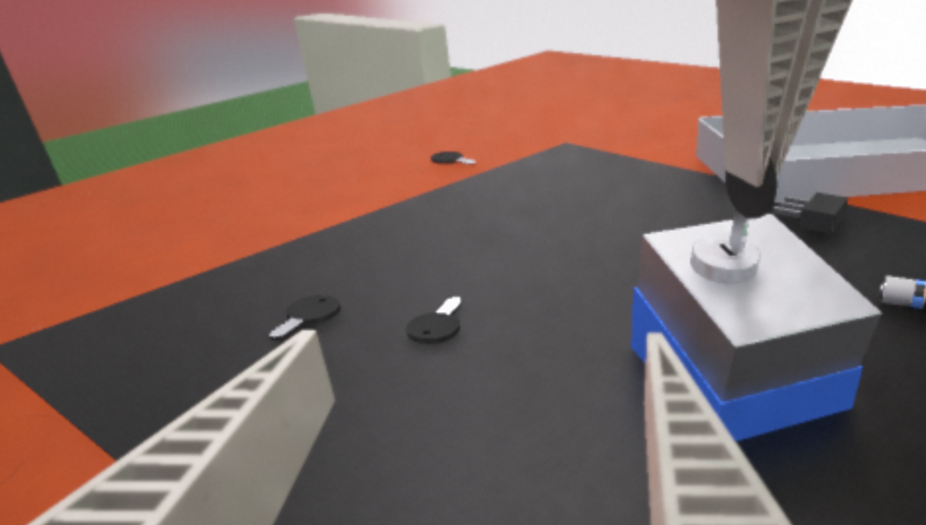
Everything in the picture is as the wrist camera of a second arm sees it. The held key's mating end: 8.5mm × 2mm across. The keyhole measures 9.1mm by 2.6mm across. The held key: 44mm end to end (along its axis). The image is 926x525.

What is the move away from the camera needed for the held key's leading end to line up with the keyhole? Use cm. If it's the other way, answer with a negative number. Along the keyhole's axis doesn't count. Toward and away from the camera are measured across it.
+0.17
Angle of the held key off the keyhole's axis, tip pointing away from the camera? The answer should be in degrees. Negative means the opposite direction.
+3.1
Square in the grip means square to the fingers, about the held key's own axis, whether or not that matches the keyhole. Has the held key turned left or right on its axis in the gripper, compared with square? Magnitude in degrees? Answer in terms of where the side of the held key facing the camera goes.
Unclear from this view: somewhere between 21.0° left and 21.0° right. I'd look again from closer, or from another side.
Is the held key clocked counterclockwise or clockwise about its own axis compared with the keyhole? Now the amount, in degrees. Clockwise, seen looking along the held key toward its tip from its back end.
Unclear from this view: probably between 20.0° clockwise and 22.0° counterclockwise. I'd look again from closer, or from another side.
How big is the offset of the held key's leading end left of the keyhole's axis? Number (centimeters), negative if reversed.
-0.38
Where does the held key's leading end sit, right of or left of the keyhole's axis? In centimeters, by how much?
0.38 cm right
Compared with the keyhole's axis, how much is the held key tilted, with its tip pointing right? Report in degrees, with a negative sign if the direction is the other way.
+0.8
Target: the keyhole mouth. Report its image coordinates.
(726, 249)
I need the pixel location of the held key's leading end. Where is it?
(735, 253)
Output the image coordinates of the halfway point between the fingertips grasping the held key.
(750, 174)
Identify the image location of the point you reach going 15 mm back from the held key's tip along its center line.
(742, 220)
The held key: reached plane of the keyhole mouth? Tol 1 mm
yes
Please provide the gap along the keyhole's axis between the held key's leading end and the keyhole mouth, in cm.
0.02
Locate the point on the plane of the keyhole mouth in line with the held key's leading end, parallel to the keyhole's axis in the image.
(735, 253)
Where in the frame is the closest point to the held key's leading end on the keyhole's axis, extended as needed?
(726, 249)
